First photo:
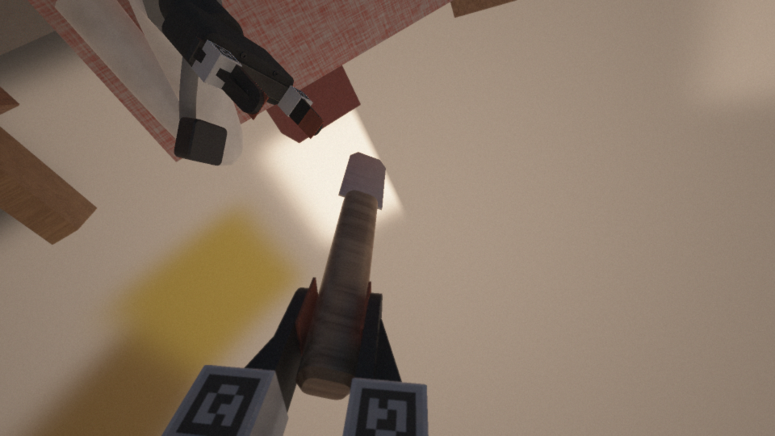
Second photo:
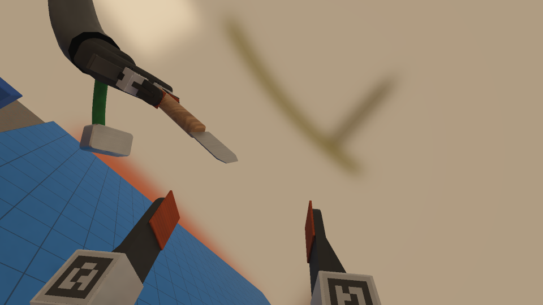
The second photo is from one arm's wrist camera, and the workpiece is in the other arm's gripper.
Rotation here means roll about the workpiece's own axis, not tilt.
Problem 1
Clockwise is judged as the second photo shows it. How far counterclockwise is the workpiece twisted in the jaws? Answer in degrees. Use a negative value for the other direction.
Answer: 20
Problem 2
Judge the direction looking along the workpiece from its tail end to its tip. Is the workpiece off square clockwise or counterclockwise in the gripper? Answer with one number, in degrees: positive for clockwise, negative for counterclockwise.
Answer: 20
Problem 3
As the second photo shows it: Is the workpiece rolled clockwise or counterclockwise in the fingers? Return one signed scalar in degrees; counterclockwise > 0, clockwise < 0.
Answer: 20
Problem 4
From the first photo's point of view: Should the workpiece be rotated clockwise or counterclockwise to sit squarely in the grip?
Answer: Counterclockwise
